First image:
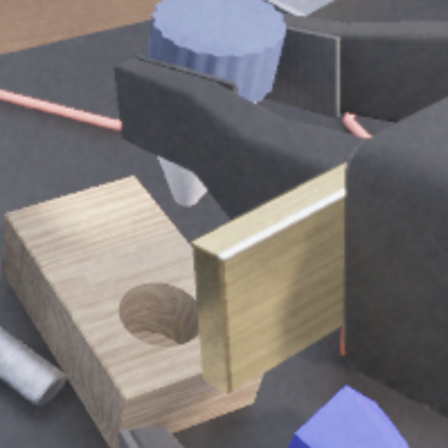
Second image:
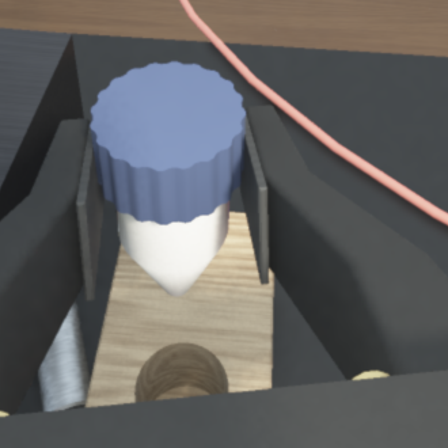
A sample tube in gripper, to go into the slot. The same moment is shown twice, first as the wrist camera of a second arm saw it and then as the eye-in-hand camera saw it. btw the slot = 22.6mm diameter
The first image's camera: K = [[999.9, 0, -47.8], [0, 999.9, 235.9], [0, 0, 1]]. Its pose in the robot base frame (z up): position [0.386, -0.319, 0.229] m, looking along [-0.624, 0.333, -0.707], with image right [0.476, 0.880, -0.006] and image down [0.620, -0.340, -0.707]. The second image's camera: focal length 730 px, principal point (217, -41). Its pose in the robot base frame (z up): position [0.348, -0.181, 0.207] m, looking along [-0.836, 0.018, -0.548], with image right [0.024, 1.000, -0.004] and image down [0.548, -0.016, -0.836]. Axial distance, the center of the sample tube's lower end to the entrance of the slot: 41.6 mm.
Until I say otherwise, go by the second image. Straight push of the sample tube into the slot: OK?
Yes. It's lined up and straight, so guide it straight in.
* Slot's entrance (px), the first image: (160, 313)
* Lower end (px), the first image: (185, 198)
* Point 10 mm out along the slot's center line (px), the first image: (166, 288)
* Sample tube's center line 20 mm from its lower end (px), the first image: (198, 131)
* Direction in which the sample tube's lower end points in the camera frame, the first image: [0.02, 0.73, 0.69]
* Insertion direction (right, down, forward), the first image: [0.01, 0.71, 0.71]
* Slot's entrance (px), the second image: (181, 389)
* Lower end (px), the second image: (177, 284)
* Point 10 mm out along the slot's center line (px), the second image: (180, 366)
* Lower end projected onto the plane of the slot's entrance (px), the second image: (182, 387)
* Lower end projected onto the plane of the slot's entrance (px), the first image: (160, 312)
